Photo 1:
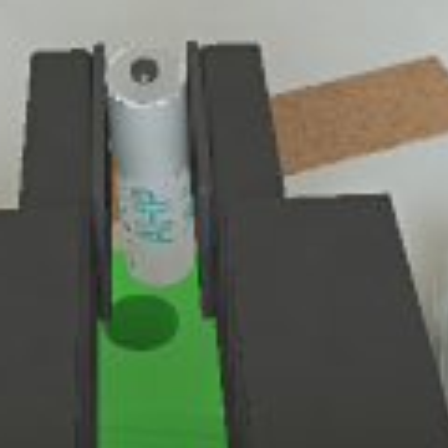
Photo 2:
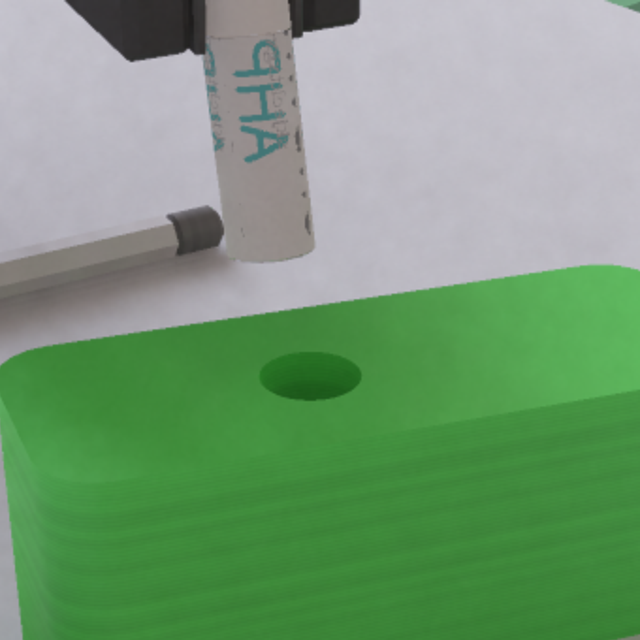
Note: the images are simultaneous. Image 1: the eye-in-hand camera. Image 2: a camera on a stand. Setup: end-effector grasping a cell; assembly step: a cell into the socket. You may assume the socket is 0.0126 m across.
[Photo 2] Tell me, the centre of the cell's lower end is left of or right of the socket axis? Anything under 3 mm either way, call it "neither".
Left

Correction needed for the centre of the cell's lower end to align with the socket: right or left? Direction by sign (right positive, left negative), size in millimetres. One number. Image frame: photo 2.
4.2

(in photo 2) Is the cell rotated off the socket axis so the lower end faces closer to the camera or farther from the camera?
Closer

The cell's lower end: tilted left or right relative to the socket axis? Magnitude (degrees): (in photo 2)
Right, 5°
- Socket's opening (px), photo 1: (140, 321)
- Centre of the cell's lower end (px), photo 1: (160, 258)
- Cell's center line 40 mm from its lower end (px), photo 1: (146, 93)
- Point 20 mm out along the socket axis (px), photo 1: (135, 231)
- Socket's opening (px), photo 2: (310, 375)
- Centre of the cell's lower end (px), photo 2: (271, 253)
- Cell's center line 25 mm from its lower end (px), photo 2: (246, 42)
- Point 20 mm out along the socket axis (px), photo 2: (306, 227)
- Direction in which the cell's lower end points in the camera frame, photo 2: [0.05, 0.93, 0.36]
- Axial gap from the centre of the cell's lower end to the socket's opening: 16.4 mm
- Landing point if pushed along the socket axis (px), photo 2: (275, 374)
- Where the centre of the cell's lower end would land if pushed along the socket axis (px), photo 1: (163, 331)

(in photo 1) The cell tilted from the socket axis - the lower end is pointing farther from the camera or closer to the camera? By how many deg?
Farther, 14°
